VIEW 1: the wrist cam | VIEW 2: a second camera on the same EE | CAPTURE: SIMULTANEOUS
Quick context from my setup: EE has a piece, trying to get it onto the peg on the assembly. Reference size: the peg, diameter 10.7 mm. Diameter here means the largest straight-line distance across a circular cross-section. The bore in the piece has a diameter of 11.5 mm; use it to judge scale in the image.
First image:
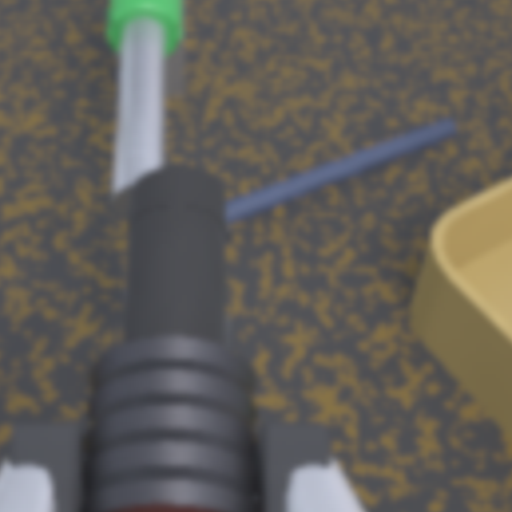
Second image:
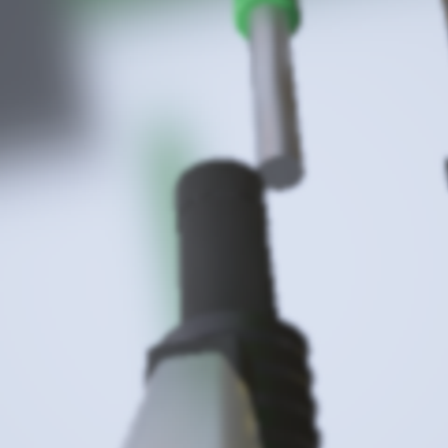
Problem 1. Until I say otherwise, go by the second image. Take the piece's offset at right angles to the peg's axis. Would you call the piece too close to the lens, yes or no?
Yes
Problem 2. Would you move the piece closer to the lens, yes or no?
No
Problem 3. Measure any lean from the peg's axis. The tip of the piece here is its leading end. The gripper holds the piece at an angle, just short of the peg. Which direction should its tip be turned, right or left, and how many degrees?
Right, 3 degrees
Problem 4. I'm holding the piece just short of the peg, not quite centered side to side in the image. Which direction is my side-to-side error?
Leftward.
